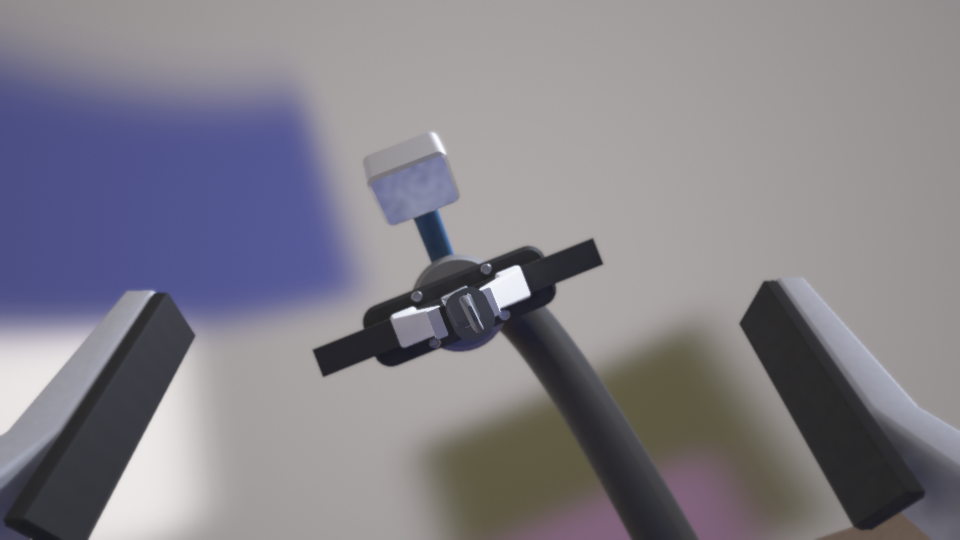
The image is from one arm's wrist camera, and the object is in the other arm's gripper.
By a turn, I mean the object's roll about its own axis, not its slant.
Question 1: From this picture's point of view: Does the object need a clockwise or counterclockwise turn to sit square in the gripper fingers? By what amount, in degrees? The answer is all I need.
Clockwise, 4°
